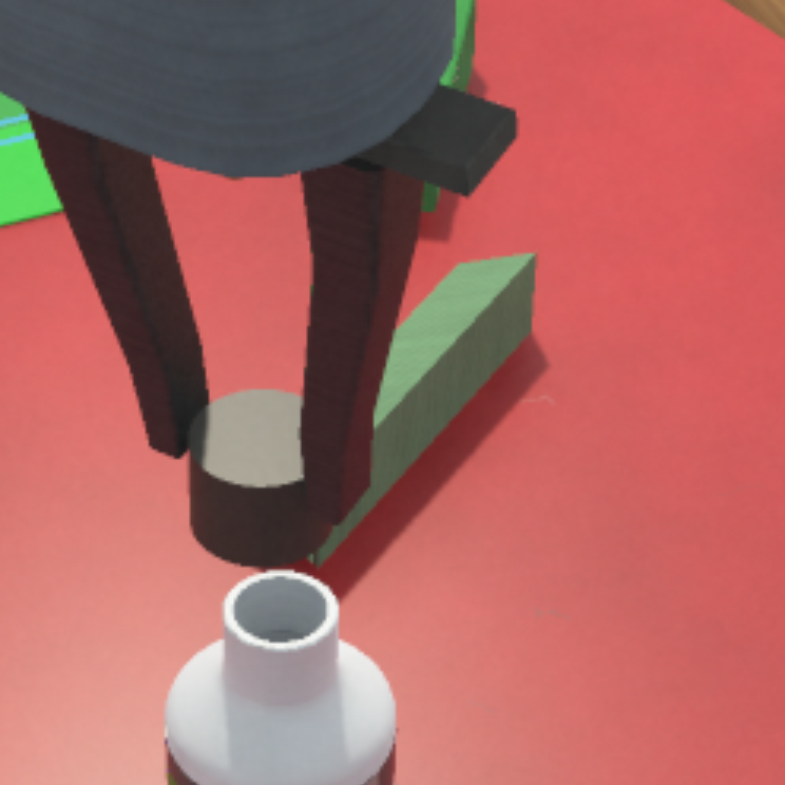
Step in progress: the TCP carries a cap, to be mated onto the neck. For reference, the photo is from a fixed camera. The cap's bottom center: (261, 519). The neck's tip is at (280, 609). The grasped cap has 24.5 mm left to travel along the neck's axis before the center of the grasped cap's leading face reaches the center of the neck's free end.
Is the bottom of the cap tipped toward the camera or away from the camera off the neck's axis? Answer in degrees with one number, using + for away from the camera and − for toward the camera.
0.0
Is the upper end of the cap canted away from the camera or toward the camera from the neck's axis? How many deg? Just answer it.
0.0 deg
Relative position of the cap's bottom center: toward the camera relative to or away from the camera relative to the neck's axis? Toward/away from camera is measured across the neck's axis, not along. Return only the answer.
toward
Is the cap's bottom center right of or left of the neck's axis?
left
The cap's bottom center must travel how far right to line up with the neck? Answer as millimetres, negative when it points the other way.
+3.1
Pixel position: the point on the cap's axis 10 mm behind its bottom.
(261, 474)
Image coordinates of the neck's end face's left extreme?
(222, 609)
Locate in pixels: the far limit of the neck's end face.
(280, 569)
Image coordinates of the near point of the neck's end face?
(280, 649)
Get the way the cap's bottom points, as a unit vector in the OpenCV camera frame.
[0.06, 0.69, 0.72]
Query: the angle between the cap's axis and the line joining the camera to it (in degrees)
47.5 deg
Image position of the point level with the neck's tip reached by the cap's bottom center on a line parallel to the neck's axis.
(262, 626)
